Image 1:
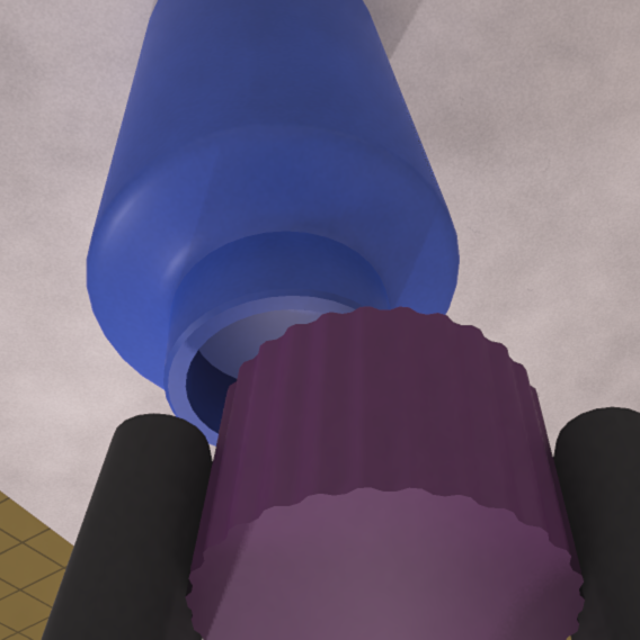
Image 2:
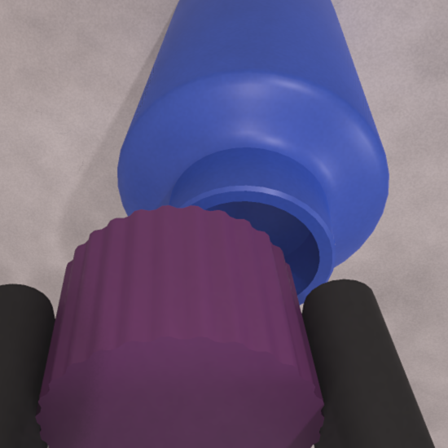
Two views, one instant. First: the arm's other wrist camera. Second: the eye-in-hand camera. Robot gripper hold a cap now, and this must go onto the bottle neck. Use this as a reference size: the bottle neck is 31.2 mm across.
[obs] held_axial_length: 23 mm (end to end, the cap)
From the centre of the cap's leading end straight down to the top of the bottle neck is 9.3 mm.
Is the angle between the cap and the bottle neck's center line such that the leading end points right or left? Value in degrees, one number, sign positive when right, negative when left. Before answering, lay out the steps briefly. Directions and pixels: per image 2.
Leading end at (177, 293)
20 mm back along its center line: (179, 405)
If it were straight, that would be at (159, 402)
The difference has a component of 20.1 px right
At about 7.25 px/mm, that's 20.1 / 7.25 = 2.8 mm
Its rear end leans asin(2.8 / 20) = 8° that way, so its leading end points left
Answer: -8
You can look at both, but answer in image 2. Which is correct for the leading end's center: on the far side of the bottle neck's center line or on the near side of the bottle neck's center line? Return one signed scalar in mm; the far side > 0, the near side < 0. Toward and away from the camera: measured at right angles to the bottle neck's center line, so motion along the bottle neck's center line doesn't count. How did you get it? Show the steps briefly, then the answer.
Image 2: leading end at (177, 293), bottle neck at (246, 258)
Image 1: leading end at (381, 427), bottle neck at (285, 383)
Let g be the gap along the axis, d the offset away from image 2's camera, and s the offset to the right in image 2
s ≈ -11.2 mm
In image 2 it looks 6.4 mm out along the axis: 0.69 g + 0.72 d + 0.06 s = 6.4
In image 1 it looks 6.2 mm out along the axis: 0.73 g - 0.69 d - 0.01 s = 6.2
Solving: g = 9.2 mm, d = 1.0 mm
Answer: +1.0
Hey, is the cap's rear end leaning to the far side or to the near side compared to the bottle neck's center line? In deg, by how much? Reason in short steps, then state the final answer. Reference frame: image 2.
If it were straight, the cap would be seen about 48° from end-on
It's seen about 49° from end-on
Its rear end leans 49 - 48 = 1° to the far side, so its leading end points to the near side
Answer: Far side, 1 deg
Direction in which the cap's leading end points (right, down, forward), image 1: [0.01, -0.54, 0.84]
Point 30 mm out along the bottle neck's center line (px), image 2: (241, 415)
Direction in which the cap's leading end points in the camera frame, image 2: [0.01, -0.54, 0.84]
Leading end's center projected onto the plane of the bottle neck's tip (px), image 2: (183, 254)
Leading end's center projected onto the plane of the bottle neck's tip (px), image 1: (370, 371)
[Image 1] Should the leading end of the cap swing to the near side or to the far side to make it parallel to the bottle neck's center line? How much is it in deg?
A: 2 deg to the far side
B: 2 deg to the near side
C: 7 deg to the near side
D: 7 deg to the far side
B
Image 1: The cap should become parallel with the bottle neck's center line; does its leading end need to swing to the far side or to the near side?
Near side
